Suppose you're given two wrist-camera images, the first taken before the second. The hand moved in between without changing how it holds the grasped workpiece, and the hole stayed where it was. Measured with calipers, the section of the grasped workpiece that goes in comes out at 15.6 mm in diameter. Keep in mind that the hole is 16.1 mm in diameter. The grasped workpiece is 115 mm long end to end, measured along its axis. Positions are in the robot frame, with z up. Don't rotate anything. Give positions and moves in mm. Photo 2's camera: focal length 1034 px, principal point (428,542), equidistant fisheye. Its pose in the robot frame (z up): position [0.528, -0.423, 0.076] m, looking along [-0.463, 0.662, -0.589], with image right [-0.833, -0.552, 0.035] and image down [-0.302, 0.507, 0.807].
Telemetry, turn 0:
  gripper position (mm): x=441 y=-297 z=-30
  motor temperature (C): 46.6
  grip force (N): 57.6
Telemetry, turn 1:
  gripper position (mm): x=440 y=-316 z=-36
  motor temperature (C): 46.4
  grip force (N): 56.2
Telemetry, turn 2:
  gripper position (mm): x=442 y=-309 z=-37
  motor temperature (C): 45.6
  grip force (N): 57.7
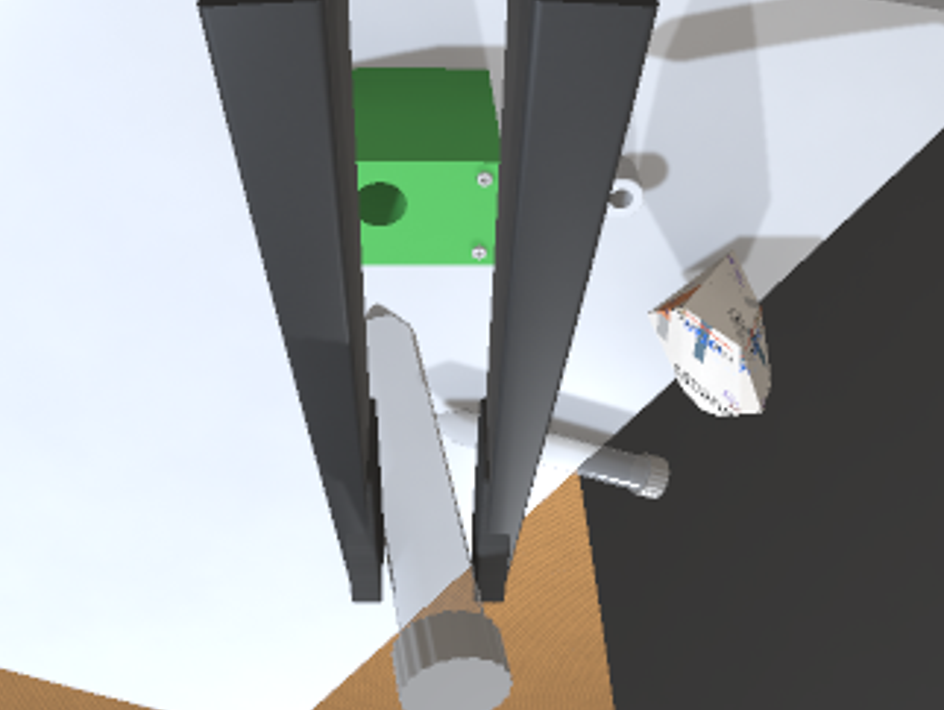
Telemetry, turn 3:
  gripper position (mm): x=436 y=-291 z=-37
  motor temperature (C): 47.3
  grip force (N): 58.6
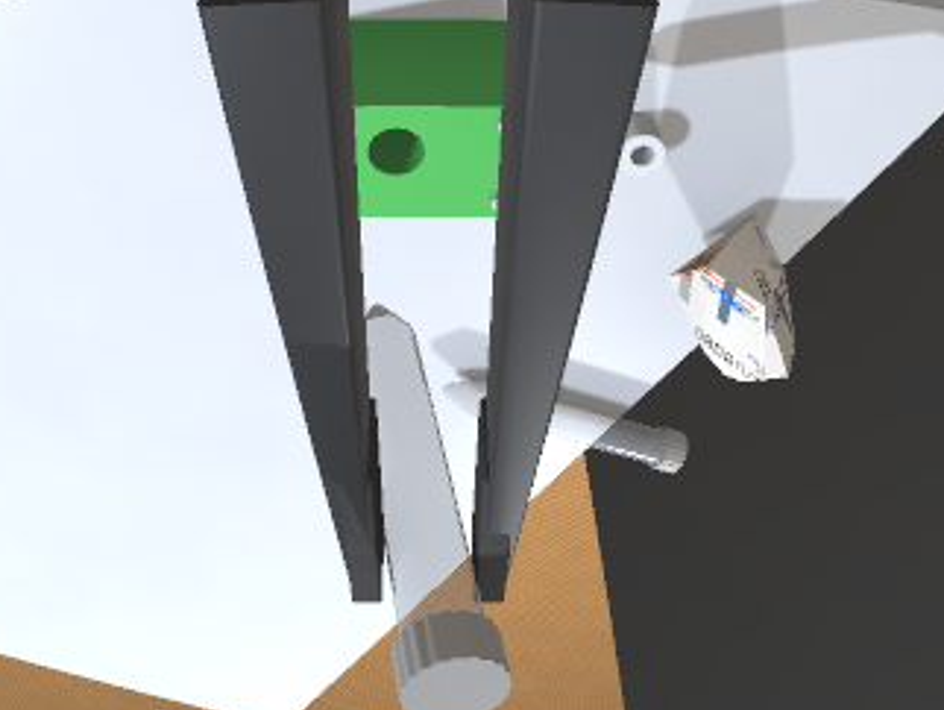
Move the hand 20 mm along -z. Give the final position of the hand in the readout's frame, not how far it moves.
x=436 y=-291 z=-57
